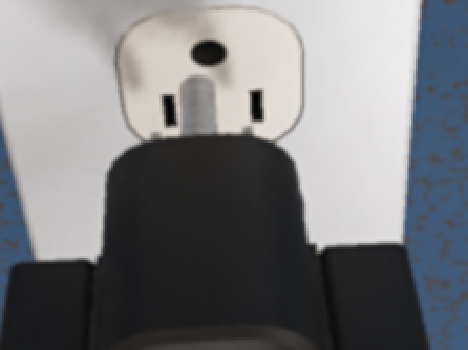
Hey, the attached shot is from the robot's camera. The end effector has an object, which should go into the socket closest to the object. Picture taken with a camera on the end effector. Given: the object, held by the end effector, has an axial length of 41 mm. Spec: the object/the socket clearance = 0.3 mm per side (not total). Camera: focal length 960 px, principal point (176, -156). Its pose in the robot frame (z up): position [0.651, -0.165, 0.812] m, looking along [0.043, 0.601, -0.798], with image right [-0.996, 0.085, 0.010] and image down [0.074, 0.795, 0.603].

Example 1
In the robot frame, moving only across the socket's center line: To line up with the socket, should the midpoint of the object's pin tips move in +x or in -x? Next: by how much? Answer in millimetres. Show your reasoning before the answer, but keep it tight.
Move right ≈ 1.7 mm, along [-1.00, 0.04, 0.00]
Move away from the camera ≈ 0.0 mm, along [0.04, 1.00, 0.09]
x: 1.7 × -1.0 + 0.0 × 0.04 = -1.7 mm
=> -x, 1.7 mm
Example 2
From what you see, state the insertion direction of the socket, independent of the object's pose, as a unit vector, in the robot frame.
[0.00, 0.09, -1.00]
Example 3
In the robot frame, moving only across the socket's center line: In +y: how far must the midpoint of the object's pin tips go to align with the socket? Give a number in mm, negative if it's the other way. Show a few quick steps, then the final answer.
Move right ≈ 1.7 mm, along [-1.00, 0.04, 0.00]
Move away from the camera ≈ 0.0 mm, along [0.04, 1.00, 0.09]
y: 1.7 × 0.04 + 0.0 × 1.0 = 0.1 mm
=> 0.1
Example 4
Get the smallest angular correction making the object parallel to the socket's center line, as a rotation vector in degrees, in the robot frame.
[-2, 1, 0]
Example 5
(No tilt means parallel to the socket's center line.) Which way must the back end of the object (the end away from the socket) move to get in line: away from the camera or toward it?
Away from the camera
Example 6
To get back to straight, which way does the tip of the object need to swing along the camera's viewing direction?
Toward the camera
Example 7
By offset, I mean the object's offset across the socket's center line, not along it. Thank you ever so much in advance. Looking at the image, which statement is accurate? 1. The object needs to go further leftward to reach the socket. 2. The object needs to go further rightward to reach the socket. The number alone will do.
2
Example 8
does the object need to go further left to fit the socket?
no
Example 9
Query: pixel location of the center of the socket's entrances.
(211, 83)
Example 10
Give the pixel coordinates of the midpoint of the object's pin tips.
(200, 116)
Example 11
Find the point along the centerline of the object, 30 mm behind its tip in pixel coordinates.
(209, 319)
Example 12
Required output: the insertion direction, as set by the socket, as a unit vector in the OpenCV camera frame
[0.00, -0.53, 0.85]
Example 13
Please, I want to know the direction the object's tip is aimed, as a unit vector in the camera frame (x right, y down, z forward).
[-0.01, -0.50, 0.87]
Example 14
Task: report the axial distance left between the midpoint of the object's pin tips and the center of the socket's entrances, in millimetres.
6.1 mm
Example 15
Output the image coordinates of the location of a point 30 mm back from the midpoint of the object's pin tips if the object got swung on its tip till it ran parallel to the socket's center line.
(207, 325)
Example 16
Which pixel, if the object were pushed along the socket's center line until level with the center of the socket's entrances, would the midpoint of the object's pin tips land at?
(199, 83)
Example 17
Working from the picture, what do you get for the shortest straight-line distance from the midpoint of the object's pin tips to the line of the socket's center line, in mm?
1.7 mm
